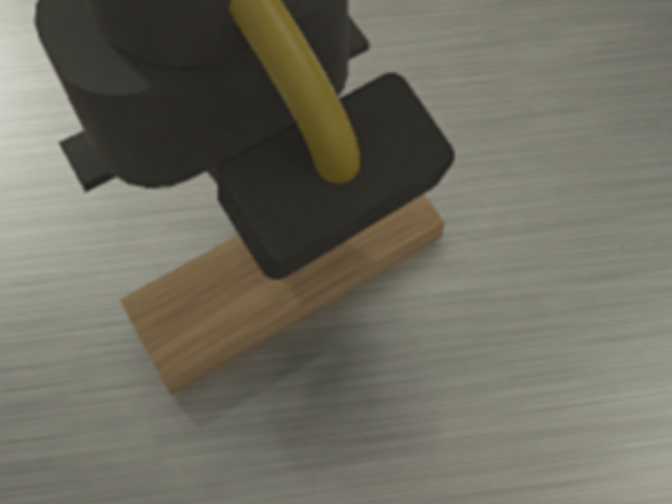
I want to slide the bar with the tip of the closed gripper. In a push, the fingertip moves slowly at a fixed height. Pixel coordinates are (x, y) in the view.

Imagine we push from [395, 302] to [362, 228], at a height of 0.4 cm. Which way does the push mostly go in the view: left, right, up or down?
up

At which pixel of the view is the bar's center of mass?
[286, 267]

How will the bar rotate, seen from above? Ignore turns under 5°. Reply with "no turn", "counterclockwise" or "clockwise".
counterclockwise
